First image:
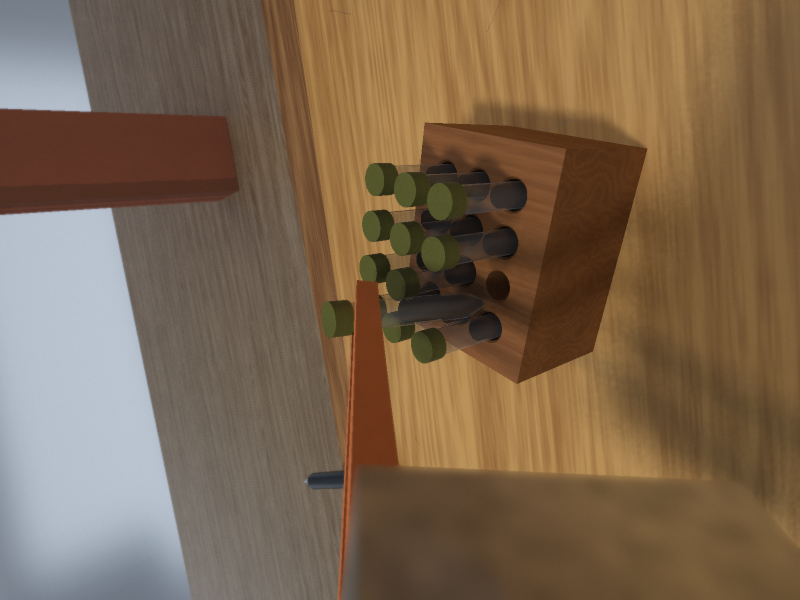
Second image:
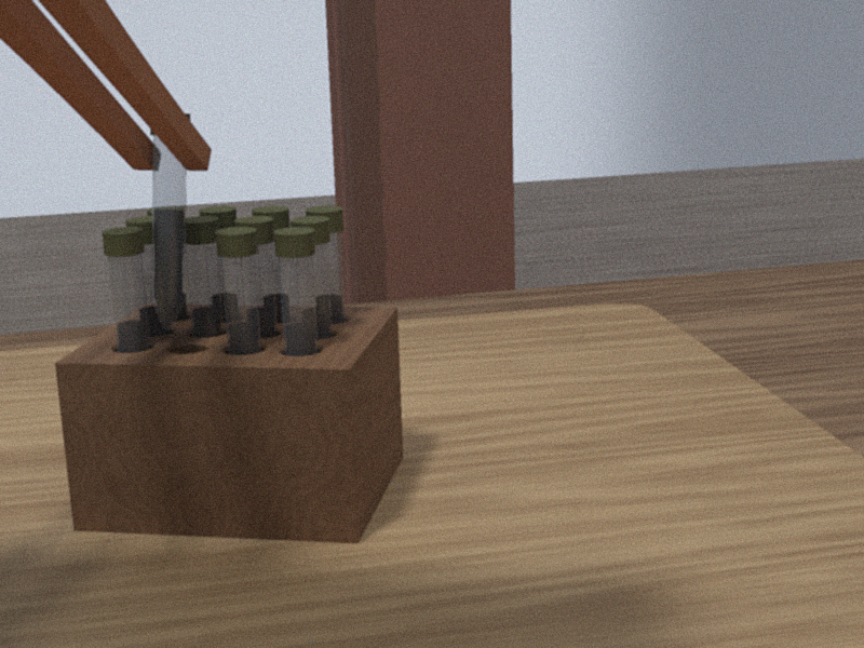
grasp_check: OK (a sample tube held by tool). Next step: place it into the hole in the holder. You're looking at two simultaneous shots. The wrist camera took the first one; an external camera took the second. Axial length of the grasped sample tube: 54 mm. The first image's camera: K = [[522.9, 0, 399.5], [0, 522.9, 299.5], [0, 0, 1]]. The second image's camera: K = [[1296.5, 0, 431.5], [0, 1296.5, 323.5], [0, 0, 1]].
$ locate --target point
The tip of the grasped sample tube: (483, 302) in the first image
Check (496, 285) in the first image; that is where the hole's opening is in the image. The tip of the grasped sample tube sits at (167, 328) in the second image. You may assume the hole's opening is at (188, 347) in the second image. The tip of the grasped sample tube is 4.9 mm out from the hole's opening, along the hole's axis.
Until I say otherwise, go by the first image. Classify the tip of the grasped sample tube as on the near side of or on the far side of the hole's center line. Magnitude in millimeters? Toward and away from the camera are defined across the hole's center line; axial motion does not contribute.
far side, 2.8 mm

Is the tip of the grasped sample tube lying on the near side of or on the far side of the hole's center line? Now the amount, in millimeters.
far side, 2.8 mm

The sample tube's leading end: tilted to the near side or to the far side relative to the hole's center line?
near side

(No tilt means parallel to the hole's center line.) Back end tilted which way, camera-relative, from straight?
Away from the camera.

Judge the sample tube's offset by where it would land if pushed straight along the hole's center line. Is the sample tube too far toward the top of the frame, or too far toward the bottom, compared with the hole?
Too far toward the bottom

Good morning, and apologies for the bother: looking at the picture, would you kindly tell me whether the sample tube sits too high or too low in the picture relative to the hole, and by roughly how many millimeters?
Too low, by 4.3 mm

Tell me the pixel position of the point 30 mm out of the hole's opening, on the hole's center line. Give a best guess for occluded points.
(427, 302)

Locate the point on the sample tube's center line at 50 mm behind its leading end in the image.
(342, 318)

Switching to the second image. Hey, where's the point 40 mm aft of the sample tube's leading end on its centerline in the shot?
(169, 169)

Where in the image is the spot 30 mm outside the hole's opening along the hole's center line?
(178, 231)

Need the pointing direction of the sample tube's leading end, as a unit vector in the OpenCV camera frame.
[-0.04, 0.99, 0.13]

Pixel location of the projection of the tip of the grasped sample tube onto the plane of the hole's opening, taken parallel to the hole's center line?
(169, 347)

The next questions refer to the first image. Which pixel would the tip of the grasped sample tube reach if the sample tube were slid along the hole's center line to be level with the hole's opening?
(493, 300)
